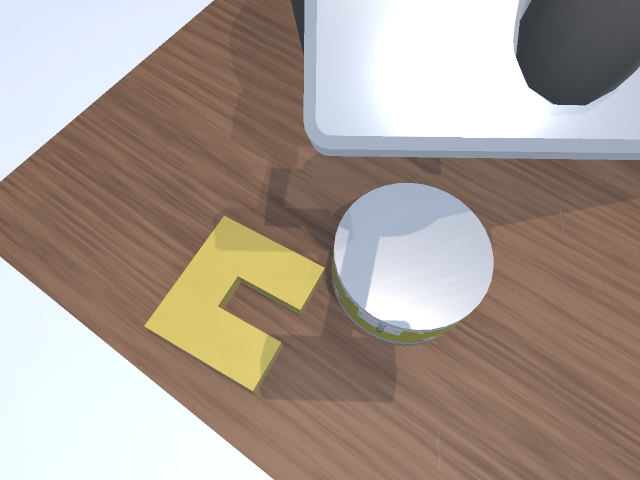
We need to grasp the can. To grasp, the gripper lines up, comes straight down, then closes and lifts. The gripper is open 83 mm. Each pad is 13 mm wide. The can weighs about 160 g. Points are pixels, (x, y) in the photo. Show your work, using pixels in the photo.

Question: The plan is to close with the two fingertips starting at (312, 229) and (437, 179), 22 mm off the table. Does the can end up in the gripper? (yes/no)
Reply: Way in: clear.
The fingers overlap it by 13 mm from their tips.
They only catch its edge, so the first finger pushes it aside.
Answer: no
